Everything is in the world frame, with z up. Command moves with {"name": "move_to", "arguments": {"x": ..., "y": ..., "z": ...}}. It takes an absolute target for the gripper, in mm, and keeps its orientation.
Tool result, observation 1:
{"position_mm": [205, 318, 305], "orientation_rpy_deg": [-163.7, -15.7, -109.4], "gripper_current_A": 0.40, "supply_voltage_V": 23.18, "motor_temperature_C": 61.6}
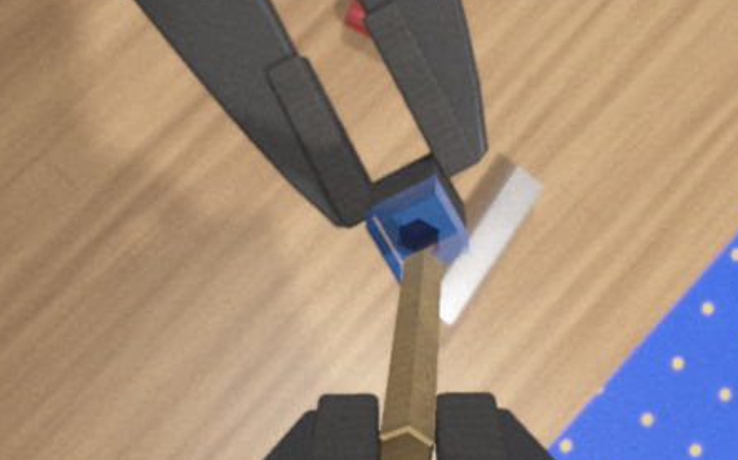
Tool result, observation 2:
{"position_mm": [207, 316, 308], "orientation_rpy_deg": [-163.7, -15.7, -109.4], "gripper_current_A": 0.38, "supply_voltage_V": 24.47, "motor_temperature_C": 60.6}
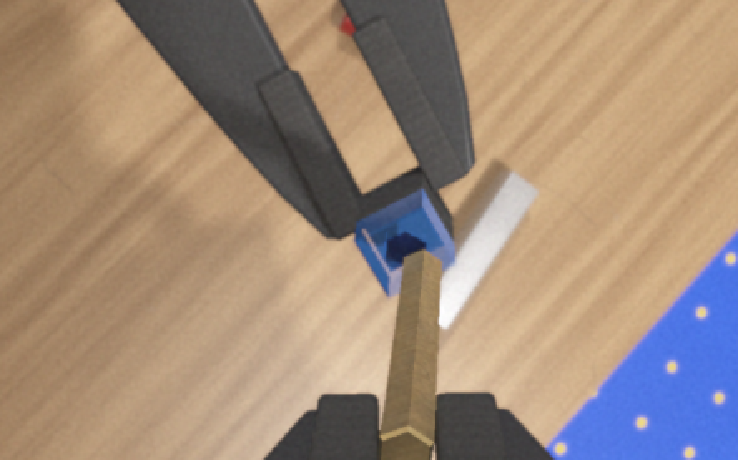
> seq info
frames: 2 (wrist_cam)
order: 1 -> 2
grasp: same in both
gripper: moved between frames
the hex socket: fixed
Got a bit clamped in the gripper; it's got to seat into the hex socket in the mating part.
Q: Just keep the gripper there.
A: {"name": "move_to", "arguments": {"x": 207, "y": 316, "z": 308}}
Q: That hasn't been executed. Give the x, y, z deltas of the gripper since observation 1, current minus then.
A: [2, -2, 3]
